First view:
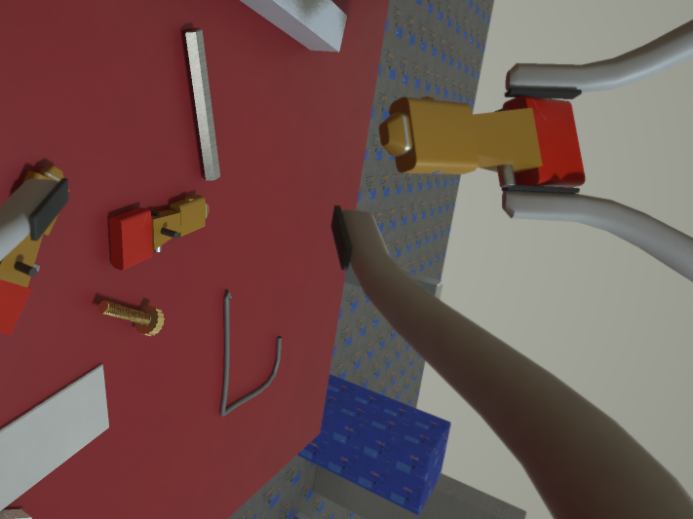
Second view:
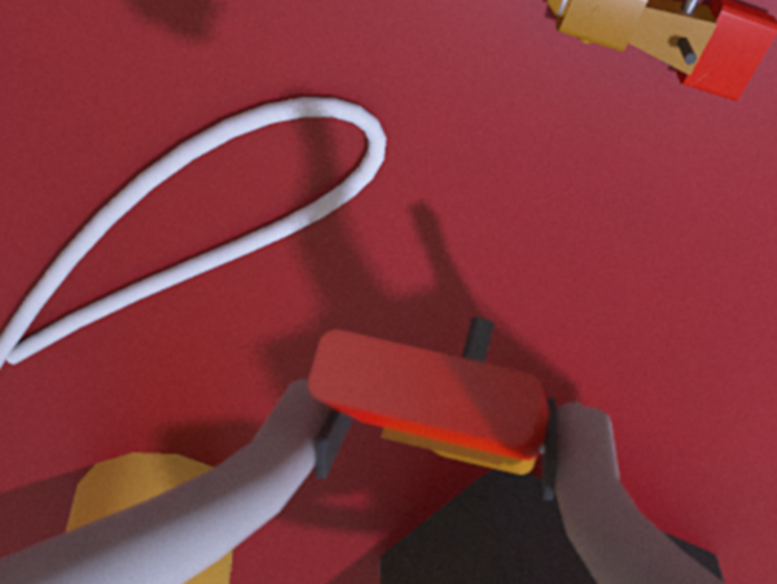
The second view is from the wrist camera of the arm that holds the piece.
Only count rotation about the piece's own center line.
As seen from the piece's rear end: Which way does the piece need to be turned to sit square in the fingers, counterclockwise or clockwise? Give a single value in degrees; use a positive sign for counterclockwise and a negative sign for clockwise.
+8
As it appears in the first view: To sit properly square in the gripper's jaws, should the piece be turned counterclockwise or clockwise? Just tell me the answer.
clockwise
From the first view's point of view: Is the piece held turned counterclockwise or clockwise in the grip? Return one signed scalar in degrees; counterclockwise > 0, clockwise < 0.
+8
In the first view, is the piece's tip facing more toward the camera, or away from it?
toward
